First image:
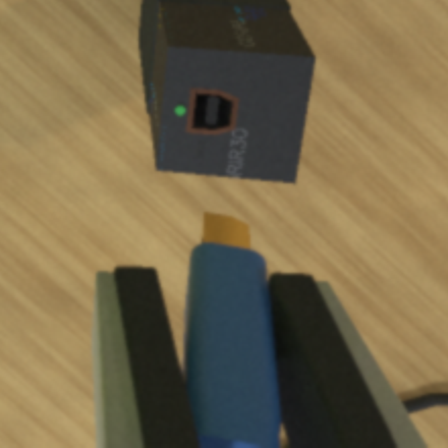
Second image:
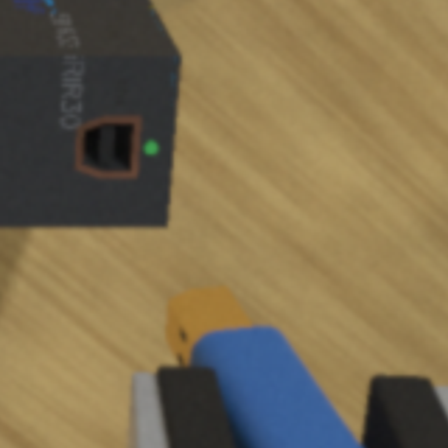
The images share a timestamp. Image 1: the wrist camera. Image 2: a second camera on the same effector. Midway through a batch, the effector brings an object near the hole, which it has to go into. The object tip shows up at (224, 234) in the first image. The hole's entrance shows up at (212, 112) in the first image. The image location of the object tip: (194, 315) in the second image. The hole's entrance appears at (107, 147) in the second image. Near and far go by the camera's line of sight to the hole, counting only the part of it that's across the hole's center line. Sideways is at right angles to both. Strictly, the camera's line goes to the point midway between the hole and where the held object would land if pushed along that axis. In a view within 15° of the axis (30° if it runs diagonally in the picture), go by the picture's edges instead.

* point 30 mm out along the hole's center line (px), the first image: (234, 194)
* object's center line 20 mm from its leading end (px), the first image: (225, 318)
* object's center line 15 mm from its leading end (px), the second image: (243, 397)
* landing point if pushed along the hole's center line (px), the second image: (129, 147)
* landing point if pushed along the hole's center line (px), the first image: (196, 110)

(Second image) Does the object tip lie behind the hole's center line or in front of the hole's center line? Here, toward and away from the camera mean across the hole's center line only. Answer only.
behind

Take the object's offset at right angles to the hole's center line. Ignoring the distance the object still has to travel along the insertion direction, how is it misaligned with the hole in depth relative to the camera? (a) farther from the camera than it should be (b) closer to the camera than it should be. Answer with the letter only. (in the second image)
a

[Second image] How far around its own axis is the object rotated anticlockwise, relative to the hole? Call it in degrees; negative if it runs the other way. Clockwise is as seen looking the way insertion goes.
1

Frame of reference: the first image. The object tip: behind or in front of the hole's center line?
in front

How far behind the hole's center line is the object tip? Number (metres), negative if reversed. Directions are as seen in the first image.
-0.001
